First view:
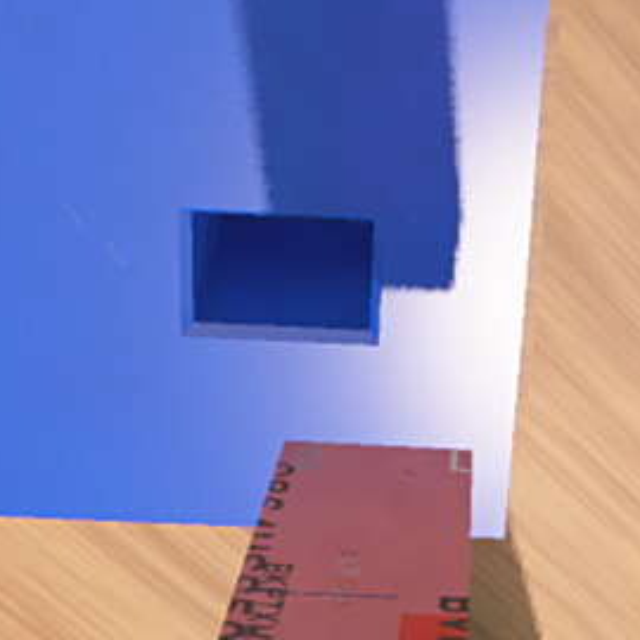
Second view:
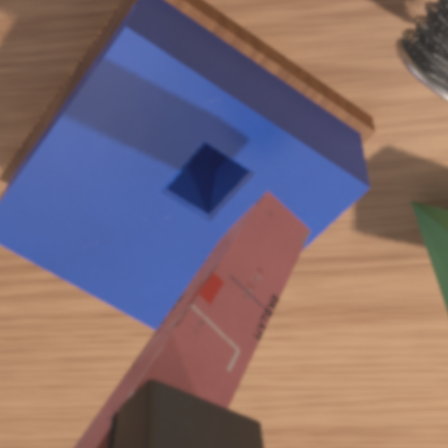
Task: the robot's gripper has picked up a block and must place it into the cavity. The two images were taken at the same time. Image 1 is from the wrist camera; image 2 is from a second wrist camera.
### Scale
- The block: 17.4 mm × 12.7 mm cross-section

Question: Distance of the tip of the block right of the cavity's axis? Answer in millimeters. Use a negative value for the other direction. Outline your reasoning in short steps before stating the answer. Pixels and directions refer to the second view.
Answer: Leading end at x=266, y=232, cavity at x=207, y=182
Gap along the axis ≈ 20.0 mm
Pushed straight in, it lands at x=268, y=176
Its miss has a component of 60.6 px right
Scale that way ≈ 3.96 px/mm
Offset = 60.6 / 3.96 = 15.3 mm
=> 15.3

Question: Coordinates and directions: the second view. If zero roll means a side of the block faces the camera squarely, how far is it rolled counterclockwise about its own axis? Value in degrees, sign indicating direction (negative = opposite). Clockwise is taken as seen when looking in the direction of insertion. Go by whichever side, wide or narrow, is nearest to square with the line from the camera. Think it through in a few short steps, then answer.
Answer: Across its leading end, its midline runs from x=247, y=214 to x=285, y=250
Square to the camera, that would run from x=244, y=218 to x=288, y=246
So it's rolled about 13° clockwise
=> -13

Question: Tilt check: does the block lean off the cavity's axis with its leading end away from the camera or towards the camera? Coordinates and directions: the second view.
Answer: away

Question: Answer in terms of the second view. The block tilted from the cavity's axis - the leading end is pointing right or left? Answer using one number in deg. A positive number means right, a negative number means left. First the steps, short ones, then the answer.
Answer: Leading end at x=266, y=232
30 mm back along its center line: x=217, y=315
If it were straight, that would be at x=261, y=347
The difference has a component of 47.4 px left
At about 5.5 px/mm, that's 47.4 / 5.5 = 8.6 mm
Its tail end leans asin(8.6 / 30) = 17° that way, so its leading end points right
=> 17

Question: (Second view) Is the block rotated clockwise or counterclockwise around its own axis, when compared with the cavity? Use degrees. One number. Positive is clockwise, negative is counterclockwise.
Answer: 0

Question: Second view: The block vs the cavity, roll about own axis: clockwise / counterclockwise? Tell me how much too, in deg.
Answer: 0°

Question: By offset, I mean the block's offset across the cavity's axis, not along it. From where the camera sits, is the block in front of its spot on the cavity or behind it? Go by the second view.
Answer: in front

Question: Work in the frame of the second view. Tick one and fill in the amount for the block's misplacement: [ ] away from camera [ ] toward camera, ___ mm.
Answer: Toward camera, 4.1 mm

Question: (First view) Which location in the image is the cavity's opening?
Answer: x=281, y=278

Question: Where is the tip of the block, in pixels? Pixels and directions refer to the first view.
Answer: x=375, y=508

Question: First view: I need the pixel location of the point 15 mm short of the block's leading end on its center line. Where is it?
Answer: x=363, y=583

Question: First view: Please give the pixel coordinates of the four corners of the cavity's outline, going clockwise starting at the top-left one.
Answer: x=189, y=216, x=373, y=225, x=369, y=337, x=191, y=328

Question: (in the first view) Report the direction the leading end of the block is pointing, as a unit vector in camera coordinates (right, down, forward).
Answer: [-0.04, -0.08, 1.00]

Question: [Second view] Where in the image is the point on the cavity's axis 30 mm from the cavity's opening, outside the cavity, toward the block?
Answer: x=191, y=271

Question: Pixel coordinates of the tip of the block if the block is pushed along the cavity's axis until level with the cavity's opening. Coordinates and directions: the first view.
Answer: x=390, y=371

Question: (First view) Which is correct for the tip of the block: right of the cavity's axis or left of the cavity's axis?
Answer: right

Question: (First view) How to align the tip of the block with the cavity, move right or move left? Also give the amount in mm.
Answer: 12.5 mm left
